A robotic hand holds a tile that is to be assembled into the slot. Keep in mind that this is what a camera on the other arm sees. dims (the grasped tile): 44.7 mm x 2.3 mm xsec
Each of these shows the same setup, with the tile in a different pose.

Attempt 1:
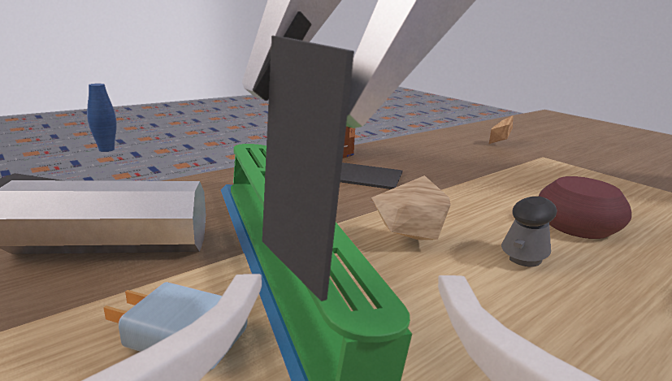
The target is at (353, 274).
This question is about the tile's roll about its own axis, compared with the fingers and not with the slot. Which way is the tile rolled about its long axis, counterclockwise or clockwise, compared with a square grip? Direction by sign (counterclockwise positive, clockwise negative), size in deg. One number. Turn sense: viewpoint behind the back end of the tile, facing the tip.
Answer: -10.9

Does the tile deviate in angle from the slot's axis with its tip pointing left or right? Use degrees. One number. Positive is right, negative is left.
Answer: +2.5

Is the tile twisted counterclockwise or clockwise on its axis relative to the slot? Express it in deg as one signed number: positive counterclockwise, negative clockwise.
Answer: +12.8

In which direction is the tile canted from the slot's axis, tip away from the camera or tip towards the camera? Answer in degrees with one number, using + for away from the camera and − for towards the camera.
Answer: +1.0

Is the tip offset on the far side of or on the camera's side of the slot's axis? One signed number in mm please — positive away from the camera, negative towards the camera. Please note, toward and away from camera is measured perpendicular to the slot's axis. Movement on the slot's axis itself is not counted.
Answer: -17.4
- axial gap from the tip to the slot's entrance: 8.7 mm

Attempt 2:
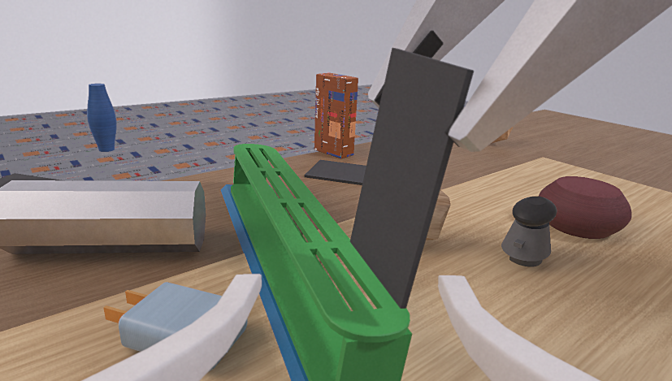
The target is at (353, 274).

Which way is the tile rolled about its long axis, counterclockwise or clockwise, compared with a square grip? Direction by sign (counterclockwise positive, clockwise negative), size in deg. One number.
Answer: 0.0

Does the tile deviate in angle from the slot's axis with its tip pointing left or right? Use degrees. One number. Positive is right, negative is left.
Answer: -2.3

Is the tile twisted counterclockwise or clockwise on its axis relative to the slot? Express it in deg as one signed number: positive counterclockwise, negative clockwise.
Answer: 0.0

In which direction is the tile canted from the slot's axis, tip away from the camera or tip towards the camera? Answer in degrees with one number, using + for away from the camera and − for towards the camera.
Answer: +1.0

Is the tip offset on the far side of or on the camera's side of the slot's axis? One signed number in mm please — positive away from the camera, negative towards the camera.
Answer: -11.3
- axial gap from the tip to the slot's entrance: 9.5 mm

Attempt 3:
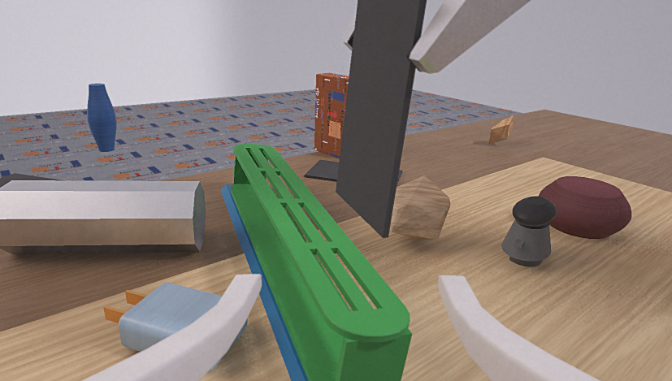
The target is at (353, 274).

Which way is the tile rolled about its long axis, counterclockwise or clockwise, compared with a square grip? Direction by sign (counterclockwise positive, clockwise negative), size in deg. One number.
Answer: 0.0

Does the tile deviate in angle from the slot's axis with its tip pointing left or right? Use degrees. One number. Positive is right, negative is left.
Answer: +2.0

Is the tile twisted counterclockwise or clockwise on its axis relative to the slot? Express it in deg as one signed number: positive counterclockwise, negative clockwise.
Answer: 0.0

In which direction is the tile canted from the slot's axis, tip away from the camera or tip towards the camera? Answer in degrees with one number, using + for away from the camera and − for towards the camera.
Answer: -0.5

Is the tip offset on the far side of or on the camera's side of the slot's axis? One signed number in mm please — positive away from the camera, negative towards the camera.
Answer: -1.2
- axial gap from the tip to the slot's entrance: 27.4 mm

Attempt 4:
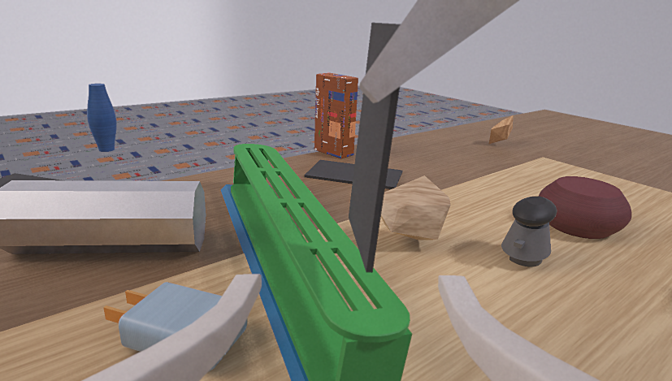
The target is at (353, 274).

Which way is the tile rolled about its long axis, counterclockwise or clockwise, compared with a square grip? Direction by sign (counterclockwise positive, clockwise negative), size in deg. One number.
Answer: +18.2

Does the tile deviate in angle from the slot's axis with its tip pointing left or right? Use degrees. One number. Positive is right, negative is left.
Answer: +2.4

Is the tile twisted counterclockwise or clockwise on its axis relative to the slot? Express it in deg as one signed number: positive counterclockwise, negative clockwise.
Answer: -14.5

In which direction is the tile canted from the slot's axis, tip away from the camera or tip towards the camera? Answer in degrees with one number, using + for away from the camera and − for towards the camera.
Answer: +0.8

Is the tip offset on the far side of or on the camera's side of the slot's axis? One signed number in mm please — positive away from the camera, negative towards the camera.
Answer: -5.8
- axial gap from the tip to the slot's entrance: 17.5 mm
